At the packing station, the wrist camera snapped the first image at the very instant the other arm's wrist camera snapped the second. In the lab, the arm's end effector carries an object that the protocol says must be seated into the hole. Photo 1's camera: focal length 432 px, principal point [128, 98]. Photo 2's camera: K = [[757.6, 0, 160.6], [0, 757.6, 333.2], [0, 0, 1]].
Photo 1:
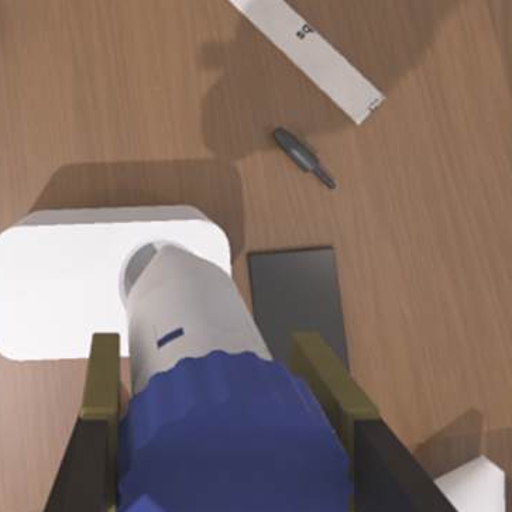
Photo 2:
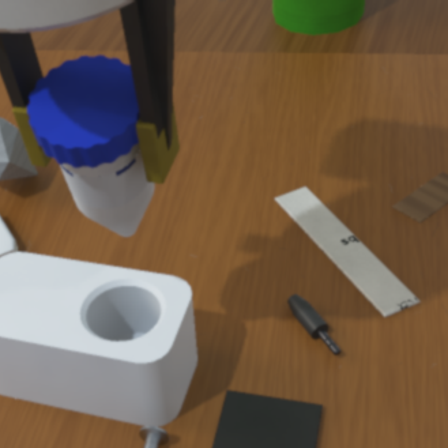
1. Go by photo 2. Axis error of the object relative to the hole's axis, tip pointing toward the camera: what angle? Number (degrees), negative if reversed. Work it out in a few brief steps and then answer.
If it were straight, the object would be seen about 50° from end-on
It's seen about 35° from end-on
Its back end leans 50 - 35 = 15° toward the camera, so its tip points away from the camera
Answer: -15

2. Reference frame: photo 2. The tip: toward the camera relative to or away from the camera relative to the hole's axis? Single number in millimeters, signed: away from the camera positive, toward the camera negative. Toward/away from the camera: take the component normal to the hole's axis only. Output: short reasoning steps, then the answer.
Photo 2: tip at [127, 228], hole at [122, 309]
Photo 1: tip at [168, 255], hole at [164, 283]
Let g be the gap along the axis, d the offset away from photo 2's camera, and s the offset to the right in photo 2
s ≈ 7.1 mm
In photo 2 it looks 29.8 mm out along the axis: 0.7 g + 0.72 d - 0.01 s = 29.8
In photo 1 it looks -7.4 mm out along the axis: 0.3 g - 0.93 d - 0.21 s = -7.4
Solving: g = 27.1 mm, d = 15.1 mm
Answer: 15.1
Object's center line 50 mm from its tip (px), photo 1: [205, 389]
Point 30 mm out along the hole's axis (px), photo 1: [173, 314]
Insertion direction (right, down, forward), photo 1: [0.00, 0.11, 0.99]
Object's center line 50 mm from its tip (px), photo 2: [99, 144]
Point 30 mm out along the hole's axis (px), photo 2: [112, 253]
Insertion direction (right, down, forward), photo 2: [0.09, 0.66, 0.75]
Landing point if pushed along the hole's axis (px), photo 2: [135, 280]
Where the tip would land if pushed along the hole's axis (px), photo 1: [161, 236]
